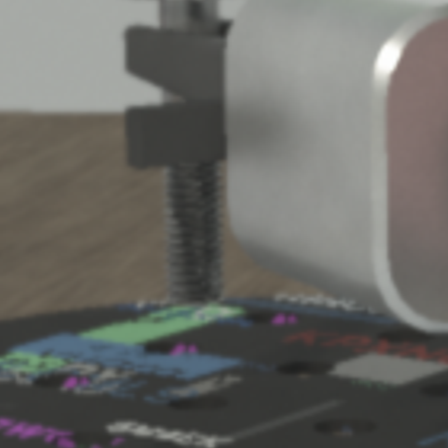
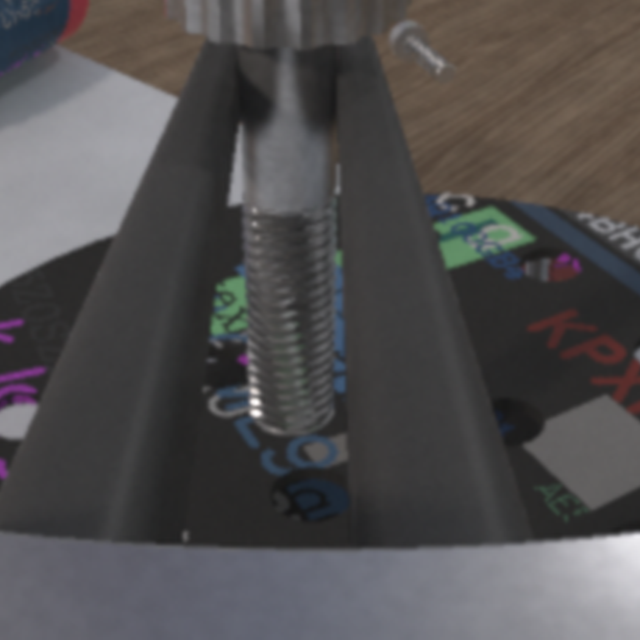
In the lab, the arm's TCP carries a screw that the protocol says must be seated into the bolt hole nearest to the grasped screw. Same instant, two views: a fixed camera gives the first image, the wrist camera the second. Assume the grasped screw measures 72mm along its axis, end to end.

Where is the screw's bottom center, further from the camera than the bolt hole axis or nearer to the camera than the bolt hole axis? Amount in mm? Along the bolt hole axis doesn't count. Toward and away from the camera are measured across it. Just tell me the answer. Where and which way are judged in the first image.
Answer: 6 mm nearer

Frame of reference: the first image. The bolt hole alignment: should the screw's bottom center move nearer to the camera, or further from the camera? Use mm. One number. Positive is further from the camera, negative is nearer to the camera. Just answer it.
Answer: +6
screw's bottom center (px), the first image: (195, 301)
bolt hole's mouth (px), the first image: (198, 402)
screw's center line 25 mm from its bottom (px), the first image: (192, 177)
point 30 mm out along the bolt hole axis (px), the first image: (194, 257)
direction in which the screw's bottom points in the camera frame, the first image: [0.04, 0.96, 0.26]
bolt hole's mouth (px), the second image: (311, 493)
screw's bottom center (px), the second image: (292, 411)
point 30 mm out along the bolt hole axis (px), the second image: (311, 345)
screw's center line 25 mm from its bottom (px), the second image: (290, 266)
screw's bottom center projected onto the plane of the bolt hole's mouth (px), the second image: (294, 518)
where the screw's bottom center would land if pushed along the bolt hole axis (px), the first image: (198, 410)
